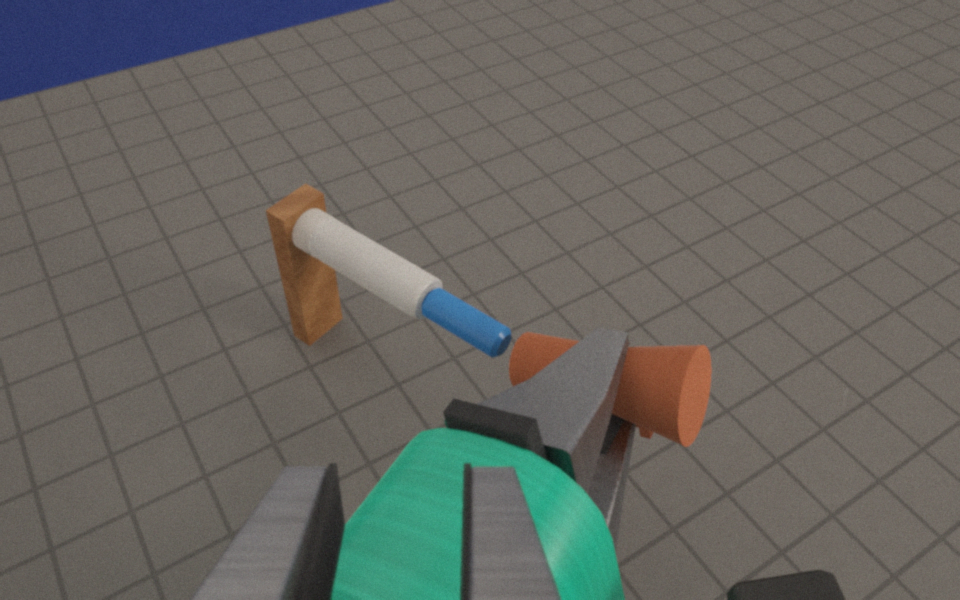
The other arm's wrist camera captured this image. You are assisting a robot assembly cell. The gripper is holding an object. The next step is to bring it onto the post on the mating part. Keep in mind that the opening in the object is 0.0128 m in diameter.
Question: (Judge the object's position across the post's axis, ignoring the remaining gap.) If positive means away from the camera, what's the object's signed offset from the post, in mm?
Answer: +1.9 mm
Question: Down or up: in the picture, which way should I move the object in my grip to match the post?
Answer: up
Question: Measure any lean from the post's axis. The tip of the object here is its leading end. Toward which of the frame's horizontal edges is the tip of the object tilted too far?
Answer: Toward the bottom edge
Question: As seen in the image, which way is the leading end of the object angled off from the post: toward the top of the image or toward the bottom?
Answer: bottom
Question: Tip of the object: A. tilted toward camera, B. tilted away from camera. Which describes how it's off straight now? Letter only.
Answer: B
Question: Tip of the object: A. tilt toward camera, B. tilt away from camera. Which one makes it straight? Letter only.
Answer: A
